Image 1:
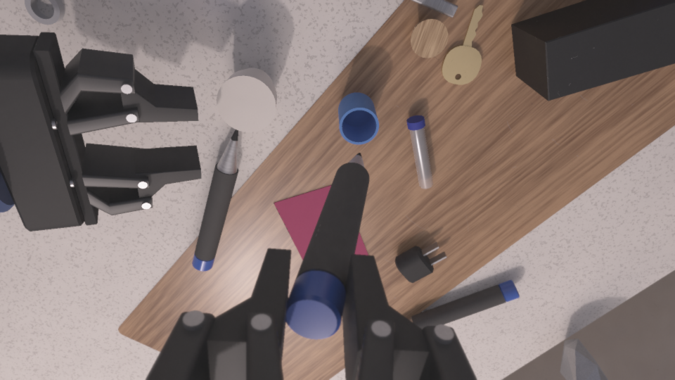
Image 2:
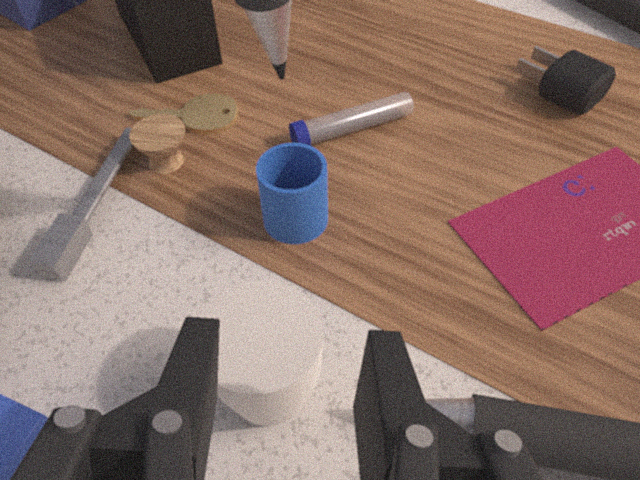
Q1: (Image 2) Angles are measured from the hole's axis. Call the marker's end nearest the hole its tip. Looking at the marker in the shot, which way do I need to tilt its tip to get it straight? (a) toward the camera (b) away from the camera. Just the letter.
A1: a
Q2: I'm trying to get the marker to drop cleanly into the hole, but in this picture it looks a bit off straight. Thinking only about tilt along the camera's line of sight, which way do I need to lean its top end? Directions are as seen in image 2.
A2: Away from the camera
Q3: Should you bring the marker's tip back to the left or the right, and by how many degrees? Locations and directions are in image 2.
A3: The left, 4°
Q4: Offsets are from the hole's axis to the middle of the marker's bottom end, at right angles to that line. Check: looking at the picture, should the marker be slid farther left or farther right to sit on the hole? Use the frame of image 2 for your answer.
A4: Farther right
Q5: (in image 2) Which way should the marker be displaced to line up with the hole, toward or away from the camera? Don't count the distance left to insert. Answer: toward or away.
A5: away
